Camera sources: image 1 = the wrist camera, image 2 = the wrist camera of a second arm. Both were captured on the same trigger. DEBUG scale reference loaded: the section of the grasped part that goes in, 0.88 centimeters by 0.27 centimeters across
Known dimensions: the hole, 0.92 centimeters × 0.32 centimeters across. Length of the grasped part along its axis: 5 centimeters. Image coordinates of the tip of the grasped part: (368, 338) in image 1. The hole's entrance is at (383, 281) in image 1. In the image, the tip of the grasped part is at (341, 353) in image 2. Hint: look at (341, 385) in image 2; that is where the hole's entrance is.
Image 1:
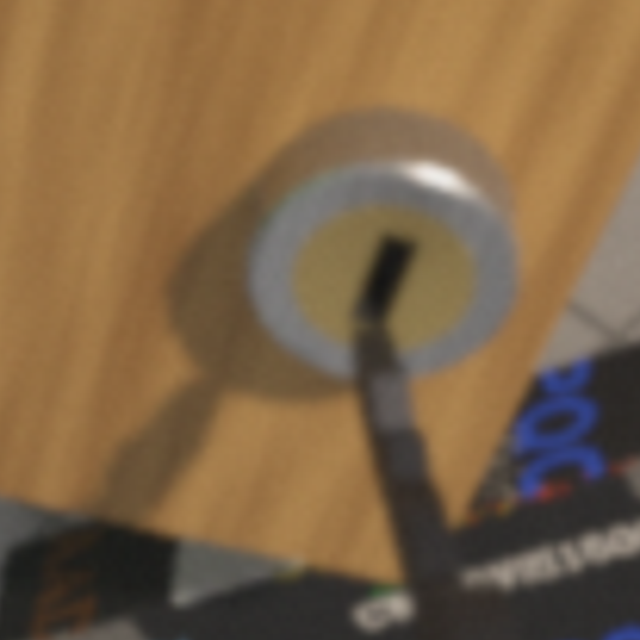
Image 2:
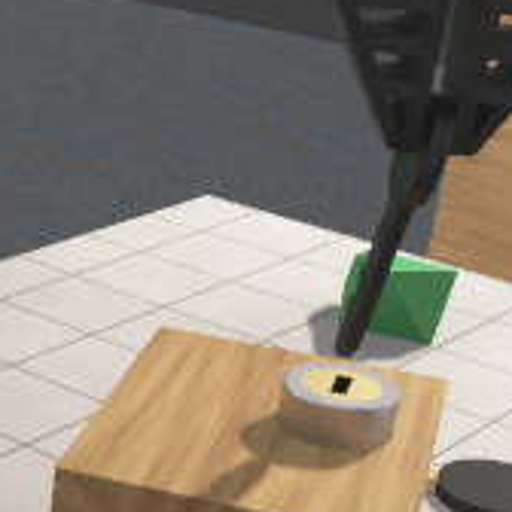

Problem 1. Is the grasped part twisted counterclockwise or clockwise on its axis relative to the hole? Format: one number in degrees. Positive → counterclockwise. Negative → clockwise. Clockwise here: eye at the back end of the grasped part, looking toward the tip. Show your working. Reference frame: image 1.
Across its tip, its midline runs from (350, 340) to (385, 336)
Matched to the hole, that would run from (351, 336) to (384, 340)
So it's rolled about 17° counterclockwise
So: +17
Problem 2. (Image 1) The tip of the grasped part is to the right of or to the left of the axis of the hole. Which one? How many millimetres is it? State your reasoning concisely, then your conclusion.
Tip at (368, 338), hole at (383, 281)
Gap along the axis ≈ 6.5 mm
Pushed straight in, it lands at (368, 286)
Its miss has a component of 15.0 px left
Scale that way ≈ 12.52 px/mm
Offset = 15.0 / 12.52 = 1.2 mm
So: 1.2 mm left
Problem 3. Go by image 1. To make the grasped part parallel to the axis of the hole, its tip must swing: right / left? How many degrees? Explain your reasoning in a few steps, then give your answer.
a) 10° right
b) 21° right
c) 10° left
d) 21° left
Tip at (368, 338)
20 mm back along its center line: (418, 521)
If it were straight, that would be at (366, 523)
The difference has a component of 52.3 px right
At about 14.55 px/mm, that's 52.3 / 14.55 = 3.6 mm
Its back end leans asin(3.6 / 20) = 10° that way, so its tip points left
So: a
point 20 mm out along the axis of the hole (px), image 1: (384, 452)
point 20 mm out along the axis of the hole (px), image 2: (360, 284)
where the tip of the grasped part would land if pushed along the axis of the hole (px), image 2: (335, 385)
